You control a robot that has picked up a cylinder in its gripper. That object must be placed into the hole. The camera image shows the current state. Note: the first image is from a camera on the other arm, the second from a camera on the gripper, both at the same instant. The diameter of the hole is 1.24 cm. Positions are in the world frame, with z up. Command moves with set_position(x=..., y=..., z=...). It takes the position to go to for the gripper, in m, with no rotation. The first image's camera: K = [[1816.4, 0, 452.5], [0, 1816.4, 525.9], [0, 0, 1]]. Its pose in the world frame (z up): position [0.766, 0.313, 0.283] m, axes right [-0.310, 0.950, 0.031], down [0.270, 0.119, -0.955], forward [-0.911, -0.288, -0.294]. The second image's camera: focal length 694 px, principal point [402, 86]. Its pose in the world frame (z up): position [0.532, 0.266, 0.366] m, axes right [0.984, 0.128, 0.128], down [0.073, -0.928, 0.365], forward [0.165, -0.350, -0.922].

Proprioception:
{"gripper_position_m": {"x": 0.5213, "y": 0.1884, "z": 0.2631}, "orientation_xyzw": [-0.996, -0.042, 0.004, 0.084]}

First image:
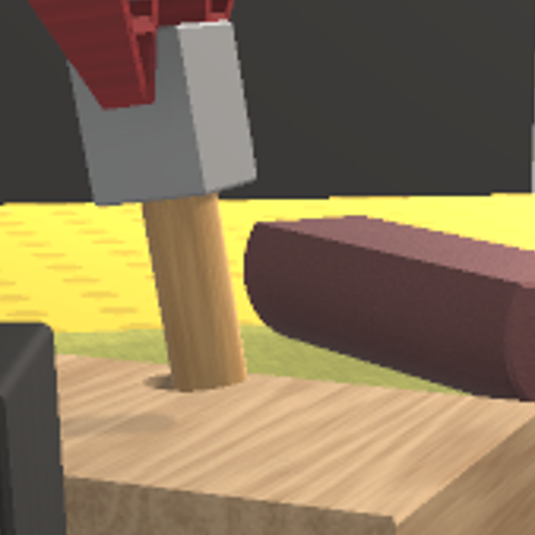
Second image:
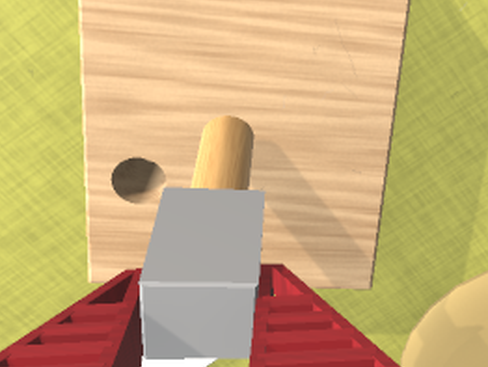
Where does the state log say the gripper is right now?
{"x": 0.5213, "y": 0.1884, "z": 0.2631}
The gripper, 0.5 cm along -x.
set_position(x=0.5163, y=0.1884, z=0.2631)
